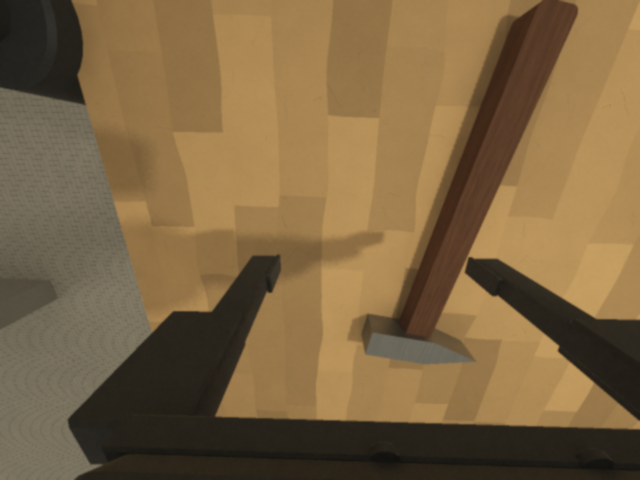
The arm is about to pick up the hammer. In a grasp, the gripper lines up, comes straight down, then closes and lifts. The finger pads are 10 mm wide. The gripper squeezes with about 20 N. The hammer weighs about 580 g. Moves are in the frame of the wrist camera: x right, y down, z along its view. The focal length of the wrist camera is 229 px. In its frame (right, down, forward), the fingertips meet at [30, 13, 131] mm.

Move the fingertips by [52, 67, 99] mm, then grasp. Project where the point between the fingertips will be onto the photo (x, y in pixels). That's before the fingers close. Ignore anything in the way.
[401, 320]

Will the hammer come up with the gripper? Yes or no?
Yes
